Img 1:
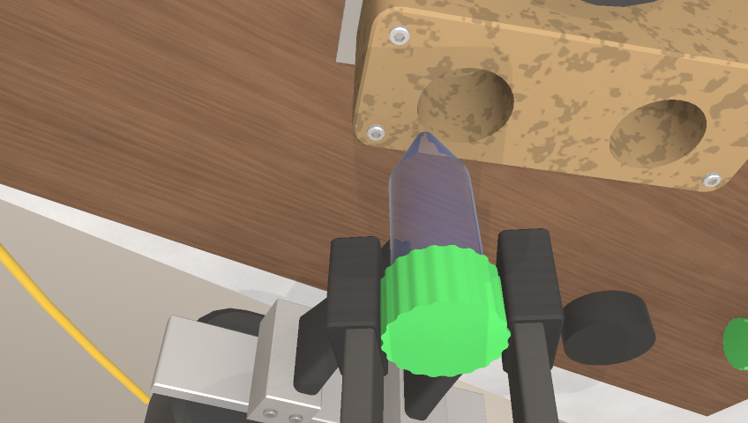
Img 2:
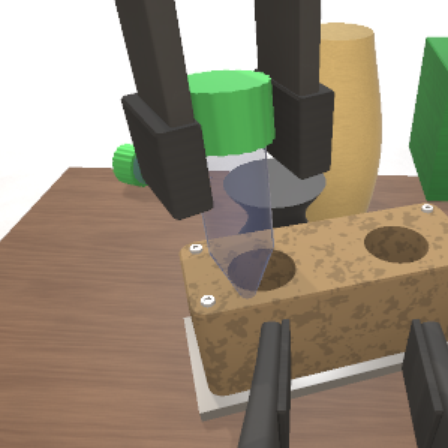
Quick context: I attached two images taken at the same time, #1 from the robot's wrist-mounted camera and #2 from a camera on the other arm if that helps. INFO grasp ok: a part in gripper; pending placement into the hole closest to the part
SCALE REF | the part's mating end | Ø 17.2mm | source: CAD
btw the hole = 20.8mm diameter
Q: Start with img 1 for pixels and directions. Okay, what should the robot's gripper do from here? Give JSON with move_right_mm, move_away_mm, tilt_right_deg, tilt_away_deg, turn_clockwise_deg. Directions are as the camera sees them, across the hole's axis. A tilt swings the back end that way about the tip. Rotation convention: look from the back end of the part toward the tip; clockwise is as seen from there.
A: {"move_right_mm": 9.4, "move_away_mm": -7.8, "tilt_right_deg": -2, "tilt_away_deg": 5, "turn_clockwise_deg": 0}
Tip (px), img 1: (425, 139)
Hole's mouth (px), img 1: (465, 107)
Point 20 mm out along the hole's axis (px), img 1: (473, 173)
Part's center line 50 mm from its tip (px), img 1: (442, 318)
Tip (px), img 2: (247, 294)
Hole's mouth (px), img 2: (261, 269)
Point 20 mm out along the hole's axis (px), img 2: (256, 210)
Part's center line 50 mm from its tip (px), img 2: (222, 105)
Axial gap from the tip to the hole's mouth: 0.4 mm
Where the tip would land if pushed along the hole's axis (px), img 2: (248, 295)
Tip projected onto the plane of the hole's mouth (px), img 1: (425, 138)
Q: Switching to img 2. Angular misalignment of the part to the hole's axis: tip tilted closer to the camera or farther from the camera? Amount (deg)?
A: Closer, 5.3°
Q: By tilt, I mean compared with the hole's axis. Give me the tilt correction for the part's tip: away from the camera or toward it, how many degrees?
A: Away from the camera, 5.3°
